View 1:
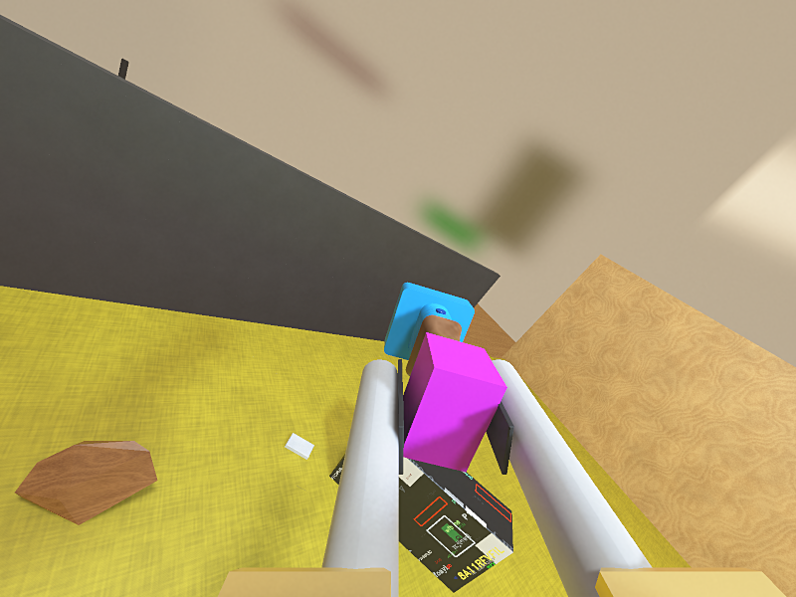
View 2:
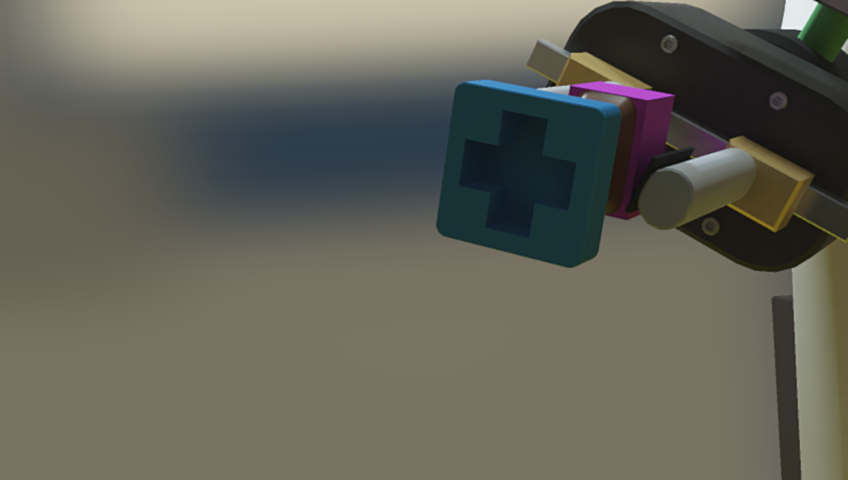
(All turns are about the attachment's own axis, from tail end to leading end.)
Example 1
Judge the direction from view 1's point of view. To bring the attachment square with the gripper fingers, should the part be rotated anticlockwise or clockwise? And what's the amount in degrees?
17.1 degrees anticlockwise

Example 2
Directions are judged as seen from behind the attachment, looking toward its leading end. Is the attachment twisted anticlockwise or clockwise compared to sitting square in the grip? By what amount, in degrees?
17.1 degrees clockwise

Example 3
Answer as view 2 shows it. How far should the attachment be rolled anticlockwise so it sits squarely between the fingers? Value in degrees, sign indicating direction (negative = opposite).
-17.1
